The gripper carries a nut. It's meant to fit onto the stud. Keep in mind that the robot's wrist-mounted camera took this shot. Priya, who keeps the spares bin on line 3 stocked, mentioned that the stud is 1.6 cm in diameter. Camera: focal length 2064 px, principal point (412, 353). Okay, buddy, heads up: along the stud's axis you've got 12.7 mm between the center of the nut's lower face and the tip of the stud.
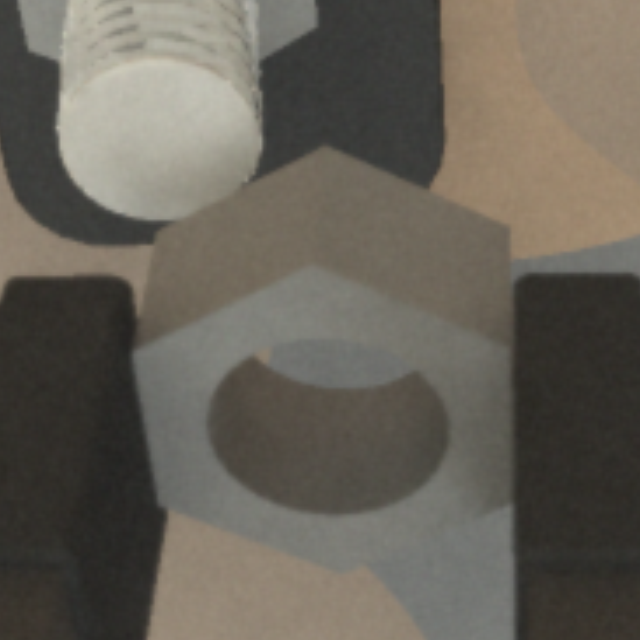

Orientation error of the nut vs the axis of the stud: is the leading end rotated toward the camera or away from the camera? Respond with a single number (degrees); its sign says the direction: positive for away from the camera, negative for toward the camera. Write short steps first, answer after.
If it were straight, the nut would be seen about 41° from end-on
It's seen about 40° from end-on
Its tail end leans 41 - 40 = 1° toward the camera, so its leading end points away from the camera
So: 1
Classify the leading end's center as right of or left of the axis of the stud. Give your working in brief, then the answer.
Leading end at (339, 305), stud at (160, 145)
Gap along the axis ≈ 12.7 mm
Pushed straight on, it lands at (330, 200)
Its miss has a component of 168.8 px right
Scale that way ≈ 12.85 px/mm
Offset = 168.8 / 12.85 = 13.1 mm
So: Right
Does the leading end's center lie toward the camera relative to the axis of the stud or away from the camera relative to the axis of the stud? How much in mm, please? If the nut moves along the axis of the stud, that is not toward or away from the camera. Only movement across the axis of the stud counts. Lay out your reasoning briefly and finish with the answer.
Leading end at (339, 305), stud at (160, 145)
Gap along the axis ≈ 12.7 mm
Pushed straight on, it lands at (330, 200)
Its miss has a component of 59.4 px away from the camera
Scale that way ≈ 10.26 px/mm
Offset = 59.4 / 10.26 = 5.8 mm
So: Away, 5.8 mm
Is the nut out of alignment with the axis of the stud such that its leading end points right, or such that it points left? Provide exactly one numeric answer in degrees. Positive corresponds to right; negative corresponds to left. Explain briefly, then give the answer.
Leading end at (339, 305)
10 mm back along its center line: (331, 395)
If it were straight, that would be at (347, 396)
The difference has a component of 16.2 px left
At about 14.07 px/mm, that's 16.2 / 14.07 = 1.2 mm
Its tail end leans asin(1.2 / 10) = 7° that way, so its leading end points right
So: 7
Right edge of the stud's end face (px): (254, 143)
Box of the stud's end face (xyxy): [64, 67, 254, 219]
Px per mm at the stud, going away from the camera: 10.6
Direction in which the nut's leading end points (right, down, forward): [0.03, -0.66, 0.75]
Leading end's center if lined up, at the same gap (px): (158, 250)
